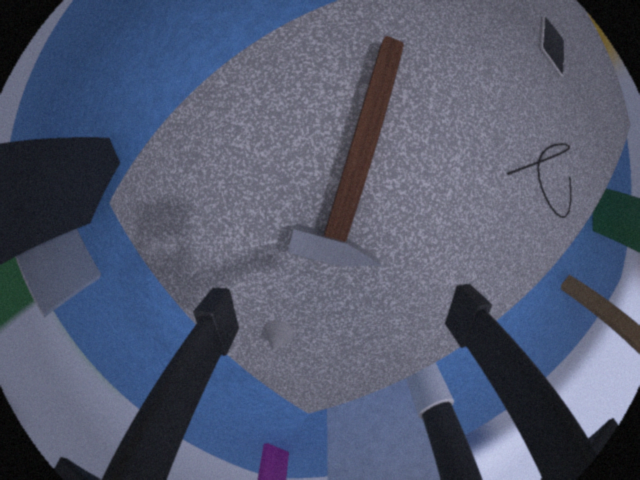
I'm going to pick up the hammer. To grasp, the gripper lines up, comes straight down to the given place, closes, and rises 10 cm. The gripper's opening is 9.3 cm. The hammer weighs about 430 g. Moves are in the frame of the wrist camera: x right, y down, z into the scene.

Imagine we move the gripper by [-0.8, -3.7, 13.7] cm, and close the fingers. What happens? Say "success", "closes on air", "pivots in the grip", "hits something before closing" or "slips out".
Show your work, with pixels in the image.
Open fingertips: [277, 232] and [368, 232]
Their height above the table: 1.6 cm
Way in: clear.
The fingers overlap it by 0.9 cm from their tips.
Width at the pads: 6.1 cm
Once gripped, the pads press on it about 15° from head-on.
Weight: about 430 g
Center of mass: [333, 232], 1.4 cm horizontally from the middle of where it's gripped
The pads can hold that.
Answer: success

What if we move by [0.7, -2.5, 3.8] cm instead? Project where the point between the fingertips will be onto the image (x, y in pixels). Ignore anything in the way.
[353, 248]

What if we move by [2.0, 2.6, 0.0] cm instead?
[389, 363]
